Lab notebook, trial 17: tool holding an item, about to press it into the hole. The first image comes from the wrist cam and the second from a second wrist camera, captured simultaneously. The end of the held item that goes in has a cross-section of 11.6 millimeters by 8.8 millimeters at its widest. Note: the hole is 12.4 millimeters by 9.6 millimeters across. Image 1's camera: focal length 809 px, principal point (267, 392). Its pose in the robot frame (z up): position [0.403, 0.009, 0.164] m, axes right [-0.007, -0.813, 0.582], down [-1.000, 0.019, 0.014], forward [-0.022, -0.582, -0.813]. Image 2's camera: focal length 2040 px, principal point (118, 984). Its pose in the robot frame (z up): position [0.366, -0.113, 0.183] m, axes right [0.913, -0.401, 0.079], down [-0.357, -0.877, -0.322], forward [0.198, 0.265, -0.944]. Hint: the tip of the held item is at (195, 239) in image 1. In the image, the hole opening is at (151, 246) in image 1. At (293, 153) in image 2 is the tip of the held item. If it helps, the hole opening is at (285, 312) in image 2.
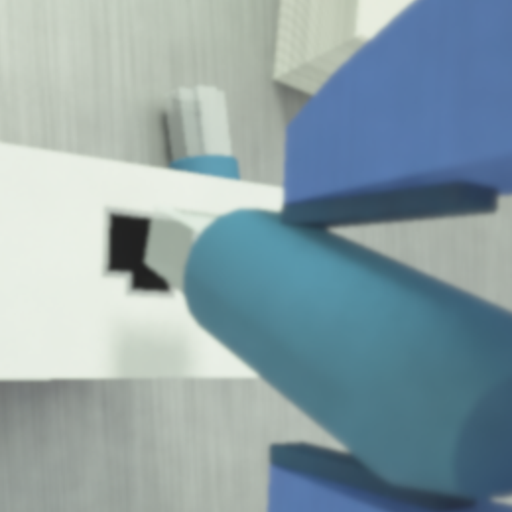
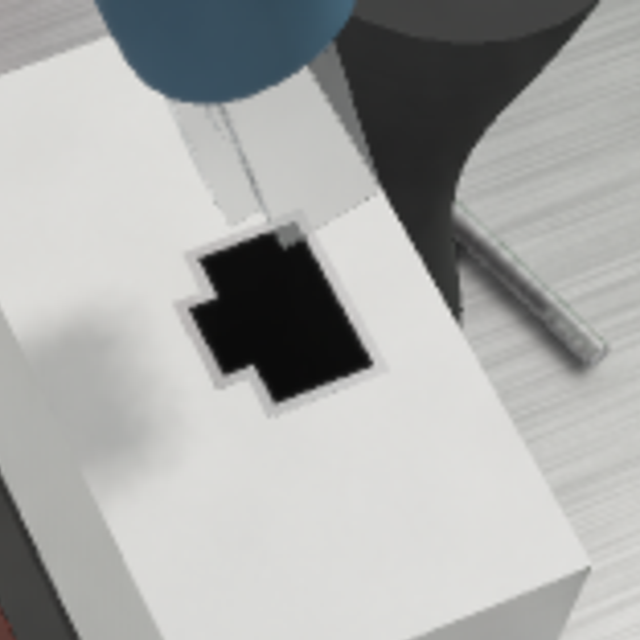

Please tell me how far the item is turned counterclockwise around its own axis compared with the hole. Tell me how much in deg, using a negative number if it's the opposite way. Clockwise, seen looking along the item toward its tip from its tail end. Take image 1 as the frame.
0
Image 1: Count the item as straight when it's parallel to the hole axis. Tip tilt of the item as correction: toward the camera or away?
As correction, the tip should be tilted 8° toward the camera.
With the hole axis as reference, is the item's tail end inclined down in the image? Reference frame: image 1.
yes
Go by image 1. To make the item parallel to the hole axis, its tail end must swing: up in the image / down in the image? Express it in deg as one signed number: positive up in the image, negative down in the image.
16
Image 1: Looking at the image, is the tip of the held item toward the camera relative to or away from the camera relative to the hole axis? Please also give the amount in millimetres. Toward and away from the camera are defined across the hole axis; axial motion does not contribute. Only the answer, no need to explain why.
2 mm toward
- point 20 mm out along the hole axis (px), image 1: (235, 238)
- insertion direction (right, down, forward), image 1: [-0.58, -0.10, 0.81]
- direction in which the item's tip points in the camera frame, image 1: [-0.47, -0.39, 0.79]
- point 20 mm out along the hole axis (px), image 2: (311, 102)
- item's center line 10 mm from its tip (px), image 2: (252, 44)
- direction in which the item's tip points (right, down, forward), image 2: [0.31, 0.24, 0.92]
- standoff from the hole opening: 14 mm
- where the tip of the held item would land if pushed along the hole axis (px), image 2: (276, 293)
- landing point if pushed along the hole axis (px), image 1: (141, 244)
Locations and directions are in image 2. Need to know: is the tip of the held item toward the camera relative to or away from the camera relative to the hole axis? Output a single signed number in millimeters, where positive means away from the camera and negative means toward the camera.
1
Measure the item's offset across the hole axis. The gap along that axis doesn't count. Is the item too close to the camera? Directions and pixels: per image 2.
No.
